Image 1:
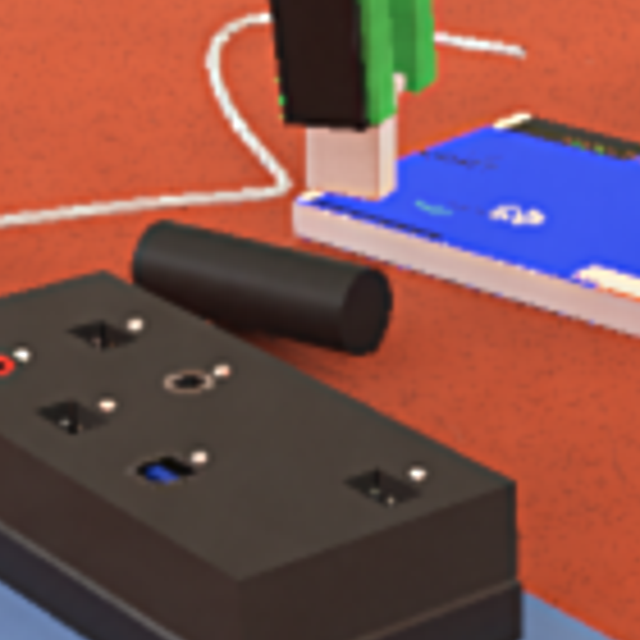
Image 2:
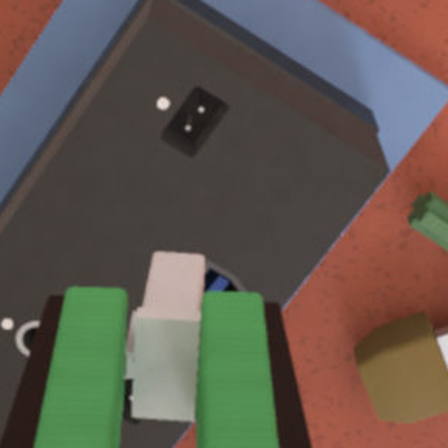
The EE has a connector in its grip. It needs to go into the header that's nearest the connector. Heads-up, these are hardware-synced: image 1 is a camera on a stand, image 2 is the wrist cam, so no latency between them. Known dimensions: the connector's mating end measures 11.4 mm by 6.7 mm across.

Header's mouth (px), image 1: (383, 487)
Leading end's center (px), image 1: (350, 189)
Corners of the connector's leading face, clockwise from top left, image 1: (303, 189), (322, 177), (396, 189), (378, 202)
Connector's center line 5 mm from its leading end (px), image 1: (350, 156)
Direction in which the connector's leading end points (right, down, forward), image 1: [-0.09, 0.89, 0.45]
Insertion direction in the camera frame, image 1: [-0.04, 0.88, 0.48]
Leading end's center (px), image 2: (177, 292)
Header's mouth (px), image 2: (194, 122)
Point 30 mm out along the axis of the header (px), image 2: (188, 205)
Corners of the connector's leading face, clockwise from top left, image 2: (153, 250), (205, 253), (200, 332), (149, 329)
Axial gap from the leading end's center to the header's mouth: 46.6 mm
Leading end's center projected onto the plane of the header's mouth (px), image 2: (188, 141)
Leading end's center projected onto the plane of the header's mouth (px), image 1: (362, 482)
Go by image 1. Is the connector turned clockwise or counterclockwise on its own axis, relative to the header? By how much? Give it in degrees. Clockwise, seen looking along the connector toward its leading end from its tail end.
31° counterclockwise
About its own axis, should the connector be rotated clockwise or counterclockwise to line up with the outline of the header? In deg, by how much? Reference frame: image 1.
31° clockwise
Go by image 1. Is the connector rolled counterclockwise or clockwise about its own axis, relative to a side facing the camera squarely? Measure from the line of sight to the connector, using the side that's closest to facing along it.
Clockwise
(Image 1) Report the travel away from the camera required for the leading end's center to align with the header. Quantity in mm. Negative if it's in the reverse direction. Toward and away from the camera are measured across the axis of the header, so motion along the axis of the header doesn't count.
-2.2
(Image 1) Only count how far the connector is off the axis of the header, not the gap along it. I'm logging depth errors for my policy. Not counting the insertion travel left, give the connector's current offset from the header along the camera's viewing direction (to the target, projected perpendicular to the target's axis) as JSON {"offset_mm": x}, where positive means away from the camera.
{"offset_mm": 2.2}
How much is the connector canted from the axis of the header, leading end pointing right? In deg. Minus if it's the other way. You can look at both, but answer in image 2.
2
